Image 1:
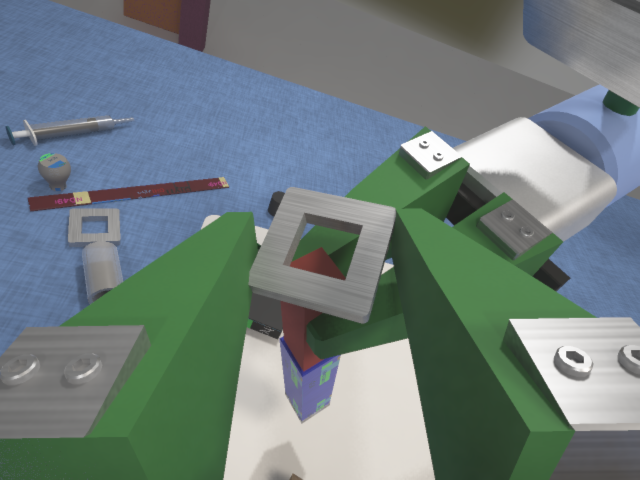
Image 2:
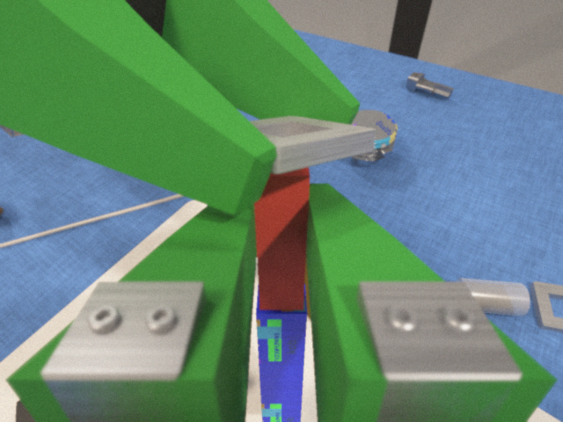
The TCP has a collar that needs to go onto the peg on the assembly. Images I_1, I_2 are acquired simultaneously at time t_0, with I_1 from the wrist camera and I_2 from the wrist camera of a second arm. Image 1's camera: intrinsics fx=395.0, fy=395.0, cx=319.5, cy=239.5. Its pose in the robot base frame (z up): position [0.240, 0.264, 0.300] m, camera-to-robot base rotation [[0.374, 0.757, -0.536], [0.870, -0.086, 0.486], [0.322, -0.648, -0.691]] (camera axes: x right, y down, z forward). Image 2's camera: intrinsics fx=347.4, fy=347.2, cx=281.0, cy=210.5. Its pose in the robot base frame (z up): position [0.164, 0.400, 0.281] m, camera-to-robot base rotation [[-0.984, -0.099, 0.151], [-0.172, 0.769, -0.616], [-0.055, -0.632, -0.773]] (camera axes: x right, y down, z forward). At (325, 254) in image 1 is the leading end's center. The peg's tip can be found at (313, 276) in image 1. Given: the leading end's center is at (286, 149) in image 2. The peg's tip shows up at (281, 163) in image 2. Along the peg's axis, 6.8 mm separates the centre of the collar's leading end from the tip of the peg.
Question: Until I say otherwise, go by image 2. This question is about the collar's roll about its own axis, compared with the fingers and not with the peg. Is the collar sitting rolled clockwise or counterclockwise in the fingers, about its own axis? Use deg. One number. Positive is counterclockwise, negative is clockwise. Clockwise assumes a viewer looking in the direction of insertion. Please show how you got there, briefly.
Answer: Across its leading end, its midline runs from (233, 159) to (329, 141)
Square in the fingers, that would run from (248, 163) to (314, 138)
So it's rolled about 19° clockwise
Answer: -19

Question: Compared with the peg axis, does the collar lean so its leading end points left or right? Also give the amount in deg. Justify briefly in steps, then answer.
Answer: Leading end at (286, 149)
10 mm back along its center line: (286, 113)
If it were straight, that would be at (286, 115)
The difference has a component of 0.3 px left
At about 3.62 px/mm, that's 0.3 / 3.62 = 0.1 mm
Its back end leans asin(0.1 / 10) = 1° that way, so its leading end points right
Answer: 1° right

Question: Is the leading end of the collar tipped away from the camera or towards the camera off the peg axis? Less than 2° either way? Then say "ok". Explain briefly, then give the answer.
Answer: Leading end at (286, 149)
10 mm back along its center line: (286, 113)
If it were straight, that would be at (286, 115)
The difference has a component of 2.0 px away from the camera
At about 1.14 px/mm, that's 2.0 / 1.14 = 1.8 mm
Its back end leans asin(1.8 / 10) = 10° that way, so its leading end points towards the camera
Answer: Towards

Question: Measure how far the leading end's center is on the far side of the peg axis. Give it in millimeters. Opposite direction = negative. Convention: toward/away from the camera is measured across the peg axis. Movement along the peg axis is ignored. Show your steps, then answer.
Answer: Image 2: leading end at (286, 149), peg at (281, 163)
Image 1: leading end at (325, 254), peg at (313, 276)
Let g be the gap along the axis, d the offset away from image 2's camera, and s the offset to the right in image 2
s ≈ 1.4 mm
In image 2 it looks 4.0 mm out along the axis: 0.9 g + 0.43 d = 4.0
In image 1 it looks 3.3 mm across the axis (right is positive): -0.83 d - 0.56 s = 3.3
Solving: g = 6.8 mm, d = -4.9 mm
Answer: -4.9
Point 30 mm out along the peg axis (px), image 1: (316, 215)
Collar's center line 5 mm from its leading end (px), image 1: (323, 246)
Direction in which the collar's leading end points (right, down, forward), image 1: [0.11, 0.50, 0.86]
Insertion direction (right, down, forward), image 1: [-0.04, 0.59, 0.81]
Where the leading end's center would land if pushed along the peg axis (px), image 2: (286, 170)
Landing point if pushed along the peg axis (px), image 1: (324, 266)
